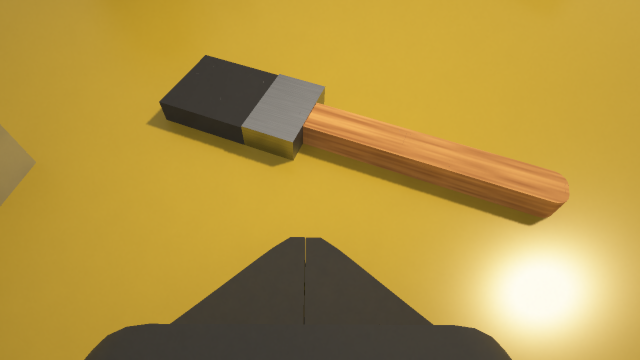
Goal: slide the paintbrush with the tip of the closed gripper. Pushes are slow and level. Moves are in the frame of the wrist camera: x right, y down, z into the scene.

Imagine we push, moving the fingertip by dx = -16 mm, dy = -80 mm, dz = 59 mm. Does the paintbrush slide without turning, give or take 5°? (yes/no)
no

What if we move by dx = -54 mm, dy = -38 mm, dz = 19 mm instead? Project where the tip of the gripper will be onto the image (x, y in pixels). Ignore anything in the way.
(183, 154)

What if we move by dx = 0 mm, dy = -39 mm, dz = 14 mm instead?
(306, 152)
